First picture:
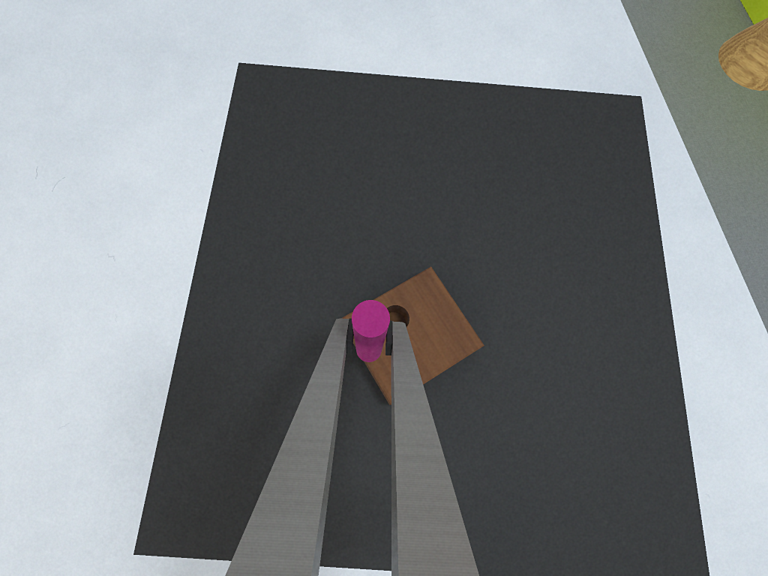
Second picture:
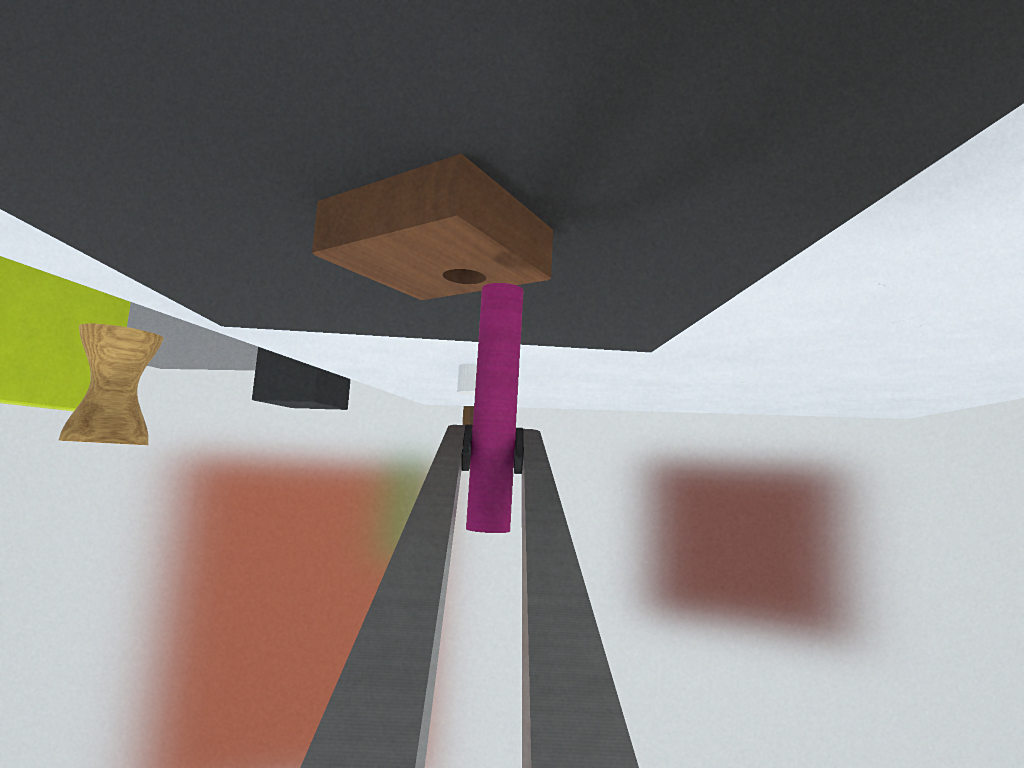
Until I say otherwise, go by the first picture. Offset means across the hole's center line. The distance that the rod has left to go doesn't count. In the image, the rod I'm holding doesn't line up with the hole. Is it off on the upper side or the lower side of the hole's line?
lower
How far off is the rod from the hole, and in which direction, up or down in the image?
19.1 mm down
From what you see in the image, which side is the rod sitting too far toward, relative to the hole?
The left
